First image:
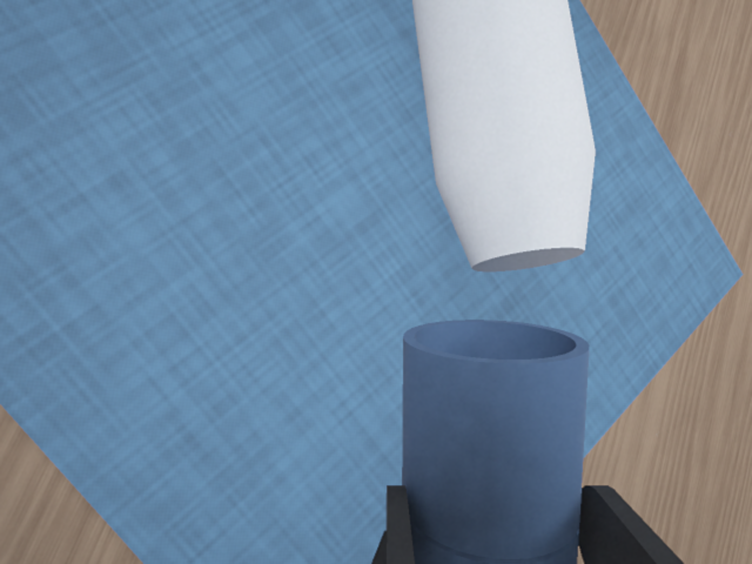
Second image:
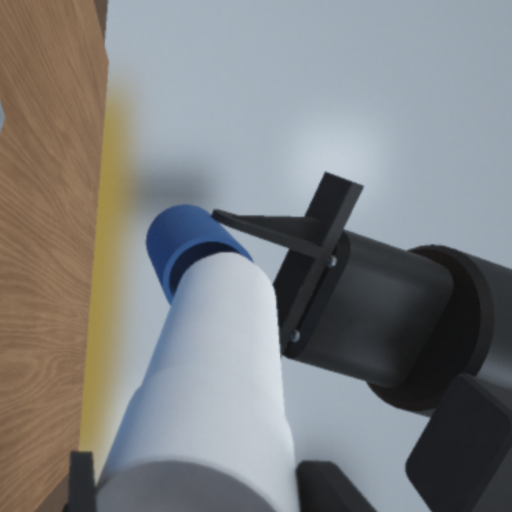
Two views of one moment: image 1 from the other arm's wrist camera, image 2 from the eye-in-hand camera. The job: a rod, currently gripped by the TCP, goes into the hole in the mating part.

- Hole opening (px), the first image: (492, 337)
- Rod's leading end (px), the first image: (526, 260)
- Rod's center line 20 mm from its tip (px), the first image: (510, 157)
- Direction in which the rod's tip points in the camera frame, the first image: [0.10, 0.98, -0.16]
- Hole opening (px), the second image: (209, 280)
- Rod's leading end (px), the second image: (227, 280)
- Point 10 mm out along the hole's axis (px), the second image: (216, 290)
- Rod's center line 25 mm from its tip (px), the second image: (223, 310)
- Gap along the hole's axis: 14.4 mm
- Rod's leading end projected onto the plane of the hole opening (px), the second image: (217, 266)
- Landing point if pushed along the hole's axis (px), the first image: (523, 338)

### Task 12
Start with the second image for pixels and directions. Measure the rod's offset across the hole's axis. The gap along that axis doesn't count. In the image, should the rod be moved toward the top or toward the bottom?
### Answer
Bottom

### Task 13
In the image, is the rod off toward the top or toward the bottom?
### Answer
Top

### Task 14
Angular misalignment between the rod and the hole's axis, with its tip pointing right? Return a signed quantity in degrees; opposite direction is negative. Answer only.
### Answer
17.2

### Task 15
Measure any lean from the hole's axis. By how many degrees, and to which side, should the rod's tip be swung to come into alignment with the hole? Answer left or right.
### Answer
17.2 degrees, left

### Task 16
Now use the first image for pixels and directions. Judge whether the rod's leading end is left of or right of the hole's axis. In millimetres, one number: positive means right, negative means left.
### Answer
5.6
